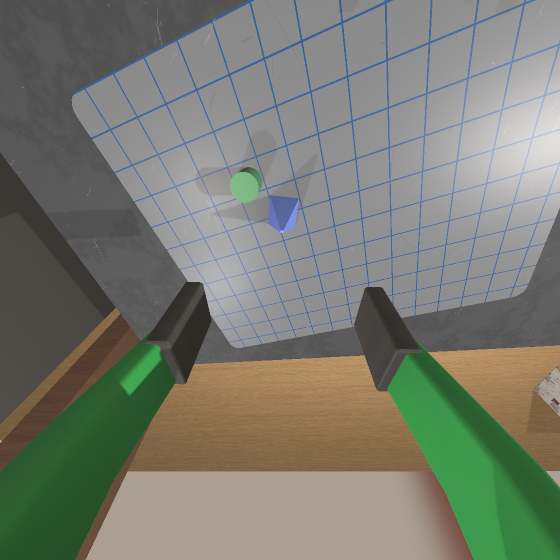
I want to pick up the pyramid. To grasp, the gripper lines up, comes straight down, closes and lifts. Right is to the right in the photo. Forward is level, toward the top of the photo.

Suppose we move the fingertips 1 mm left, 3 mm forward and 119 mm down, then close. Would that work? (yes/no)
yes

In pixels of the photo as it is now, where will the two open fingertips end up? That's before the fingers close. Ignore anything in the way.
(244, 219) and (323, 221)

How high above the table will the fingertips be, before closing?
31 mm

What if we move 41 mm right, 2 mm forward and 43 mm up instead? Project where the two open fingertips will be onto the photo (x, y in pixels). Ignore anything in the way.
(289, 386) and (523, 395)

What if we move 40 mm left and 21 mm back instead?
(145, 330) and (279, 334)
